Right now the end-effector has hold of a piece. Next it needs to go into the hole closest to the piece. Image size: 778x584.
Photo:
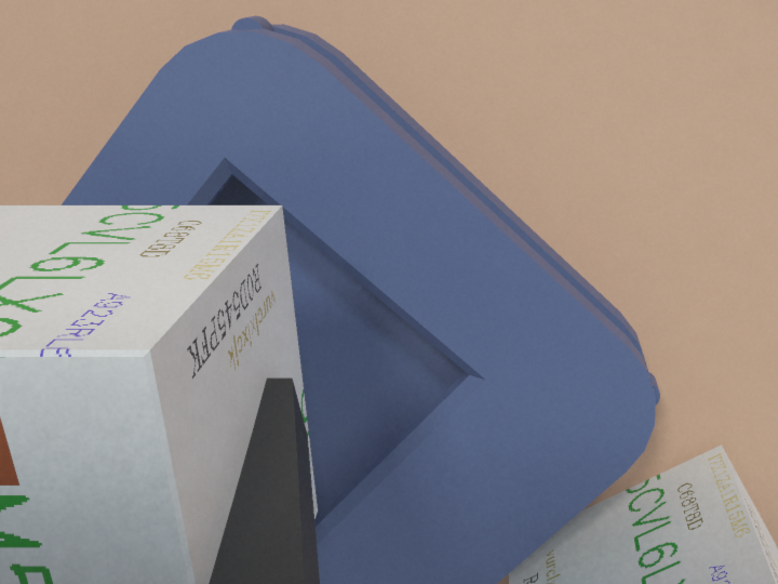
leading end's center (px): [135, 369]
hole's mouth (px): [262, 384]
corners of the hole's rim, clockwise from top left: [227, 176], [468, 380], [290, 555], [58, 388]
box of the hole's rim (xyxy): [58, 176, 468, 555]
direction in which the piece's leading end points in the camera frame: [0.00, -0.44, 0.90]
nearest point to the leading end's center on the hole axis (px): [224, 444]
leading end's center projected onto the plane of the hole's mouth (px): [186, 317]
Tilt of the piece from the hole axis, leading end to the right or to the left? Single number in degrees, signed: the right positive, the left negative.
-1
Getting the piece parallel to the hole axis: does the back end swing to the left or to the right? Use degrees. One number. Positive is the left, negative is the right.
1
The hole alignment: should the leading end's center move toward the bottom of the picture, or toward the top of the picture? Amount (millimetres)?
down, 11.6 mm
